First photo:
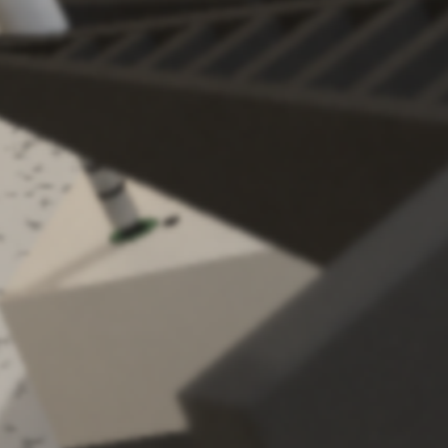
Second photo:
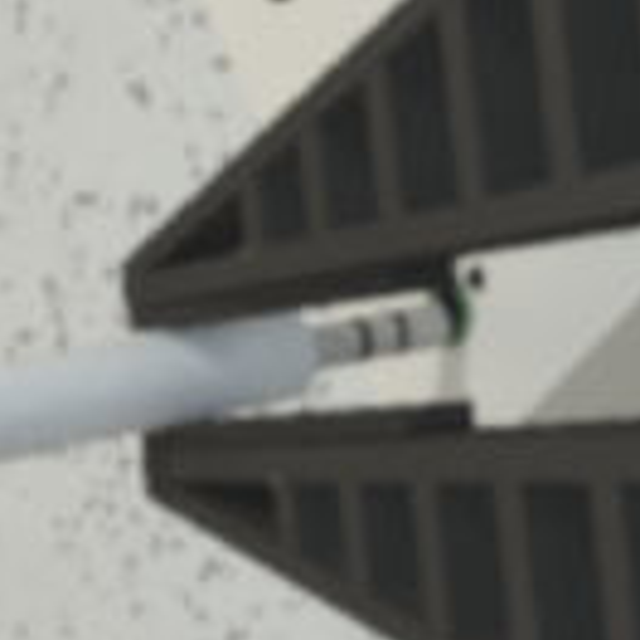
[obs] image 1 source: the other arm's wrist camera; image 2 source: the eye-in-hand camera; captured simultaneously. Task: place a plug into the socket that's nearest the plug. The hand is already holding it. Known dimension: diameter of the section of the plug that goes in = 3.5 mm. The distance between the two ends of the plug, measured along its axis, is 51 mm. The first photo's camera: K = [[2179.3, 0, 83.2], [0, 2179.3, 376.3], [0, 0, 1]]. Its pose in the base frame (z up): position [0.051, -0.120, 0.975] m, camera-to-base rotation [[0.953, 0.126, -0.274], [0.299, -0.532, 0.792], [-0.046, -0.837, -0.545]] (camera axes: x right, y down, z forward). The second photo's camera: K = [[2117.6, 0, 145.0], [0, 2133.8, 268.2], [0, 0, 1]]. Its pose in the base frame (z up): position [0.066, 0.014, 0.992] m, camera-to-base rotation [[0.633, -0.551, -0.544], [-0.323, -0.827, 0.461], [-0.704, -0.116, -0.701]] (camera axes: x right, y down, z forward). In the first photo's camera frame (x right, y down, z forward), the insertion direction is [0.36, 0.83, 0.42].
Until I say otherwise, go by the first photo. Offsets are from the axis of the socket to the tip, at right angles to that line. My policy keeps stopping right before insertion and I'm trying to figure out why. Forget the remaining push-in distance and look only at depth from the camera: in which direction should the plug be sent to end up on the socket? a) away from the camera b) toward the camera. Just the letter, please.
a
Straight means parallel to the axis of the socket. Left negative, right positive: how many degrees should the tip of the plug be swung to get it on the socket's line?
-4°
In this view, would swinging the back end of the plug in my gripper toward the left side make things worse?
Yes
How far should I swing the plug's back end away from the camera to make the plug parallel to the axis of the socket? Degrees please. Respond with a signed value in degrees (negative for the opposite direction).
3
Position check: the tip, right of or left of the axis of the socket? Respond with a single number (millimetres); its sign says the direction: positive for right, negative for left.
-0.3
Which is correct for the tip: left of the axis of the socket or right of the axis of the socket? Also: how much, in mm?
left, 0.3 mm
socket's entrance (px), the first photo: (133, 230)
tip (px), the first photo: (127, 223)
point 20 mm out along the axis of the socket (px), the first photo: (68, 68)
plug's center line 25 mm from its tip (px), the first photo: (31, 26)
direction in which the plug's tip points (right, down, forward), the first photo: [0.41, 0.79, 0.46]
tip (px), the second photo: (439, 323)
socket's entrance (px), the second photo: (449, 311)
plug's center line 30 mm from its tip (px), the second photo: (105, 390)
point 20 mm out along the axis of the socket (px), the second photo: (232, 333)
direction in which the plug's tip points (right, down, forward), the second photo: [0.86, -0.15, 0.48]
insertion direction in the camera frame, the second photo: [0.87, -0.07, 0.48]
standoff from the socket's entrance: 1.5 mm
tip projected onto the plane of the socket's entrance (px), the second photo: (455, 321)
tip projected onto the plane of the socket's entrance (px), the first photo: (131, 235)
